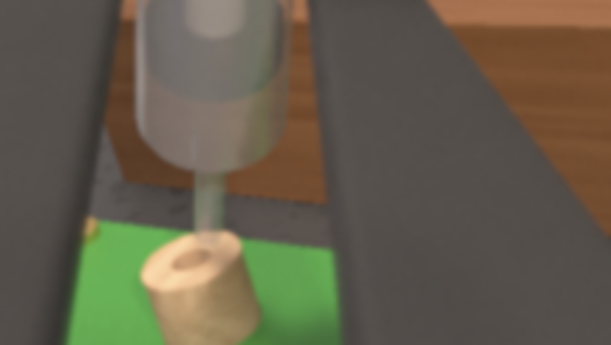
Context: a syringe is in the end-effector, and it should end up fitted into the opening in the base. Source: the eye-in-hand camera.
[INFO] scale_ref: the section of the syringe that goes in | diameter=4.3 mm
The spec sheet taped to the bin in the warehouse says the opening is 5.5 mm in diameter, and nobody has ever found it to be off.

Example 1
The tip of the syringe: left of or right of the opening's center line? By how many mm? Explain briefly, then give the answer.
Leading end at [208, 236], opening at [191, 259]
Gap along the axis ≈ 2.9 mm
Pushed straight in, it lands at [214, 255]
Its miss has a component of 23.9 px right
Scale that way ≈ 7.54 px/mm
Offset = 23.9 / 7.54 = 3.2 mm
So: right, 3.2 mm
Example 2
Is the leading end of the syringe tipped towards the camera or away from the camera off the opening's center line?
away
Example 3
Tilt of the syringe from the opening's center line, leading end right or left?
left
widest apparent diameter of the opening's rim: 41 px
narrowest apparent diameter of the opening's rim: 19 px
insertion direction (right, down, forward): [0.29, 0.94, 0.20]
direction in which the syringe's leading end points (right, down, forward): [-0.03, 0.83, 0.56]
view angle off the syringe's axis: 39°
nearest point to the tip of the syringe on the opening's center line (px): [184, 240]
